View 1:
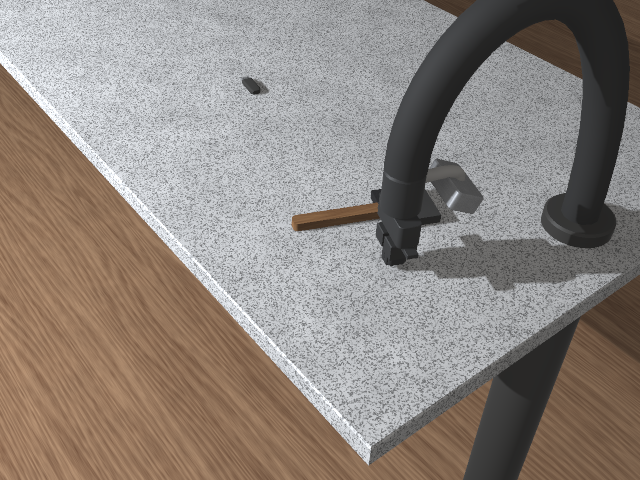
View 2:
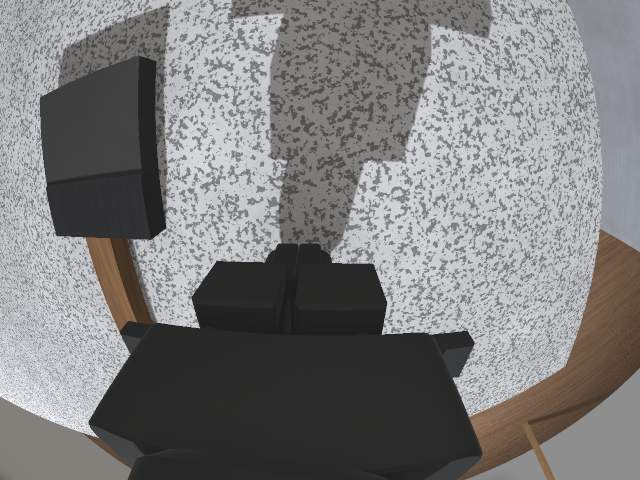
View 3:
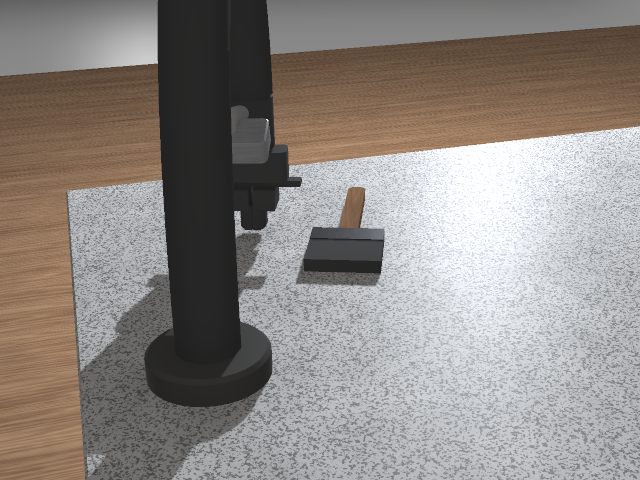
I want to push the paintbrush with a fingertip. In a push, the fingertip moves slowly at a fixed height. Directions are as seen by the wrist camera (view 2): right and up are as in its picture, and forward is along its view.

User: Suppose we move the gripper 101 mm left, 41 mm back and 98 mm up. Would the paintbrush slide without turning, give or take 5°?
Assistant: No

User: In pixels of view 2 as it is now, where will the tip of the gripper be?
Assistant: (75, 49)

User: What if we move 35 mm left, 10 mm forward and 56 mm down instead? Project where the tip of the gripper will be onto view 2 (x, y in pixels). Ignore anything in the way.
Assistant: (230, 381)

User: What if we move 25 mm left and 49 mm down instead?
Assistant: (245, 382)
